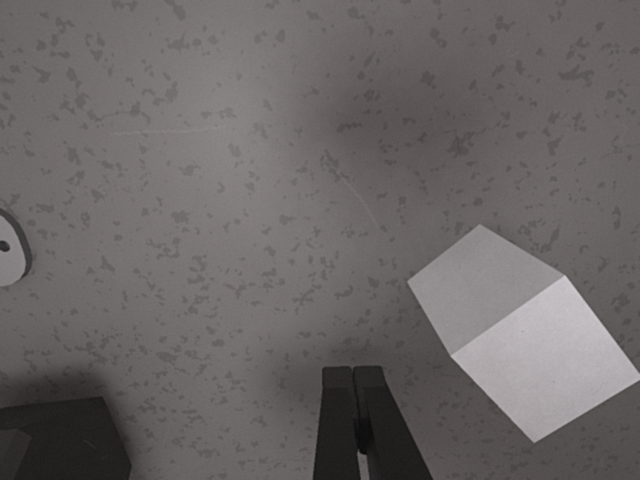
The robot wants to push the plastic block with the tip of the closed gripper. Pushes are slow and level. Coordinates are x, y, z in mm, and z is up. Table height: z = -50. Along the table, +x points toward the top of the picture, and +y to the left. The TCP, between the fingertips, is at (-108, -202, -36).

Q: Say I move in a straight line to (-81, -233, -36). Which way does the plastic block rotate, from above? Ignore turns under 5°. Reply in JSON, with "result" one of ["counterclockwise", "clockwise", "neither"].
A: {"result": "clockwise"}

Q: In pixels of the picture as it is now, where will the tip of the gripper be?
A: (455, 312)

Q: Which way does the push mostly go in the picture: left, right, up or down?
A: right

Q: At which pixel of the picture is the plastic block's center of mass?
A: (503, 321)

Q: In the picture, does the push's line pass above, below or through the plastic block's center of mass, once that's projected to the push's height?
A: Above it
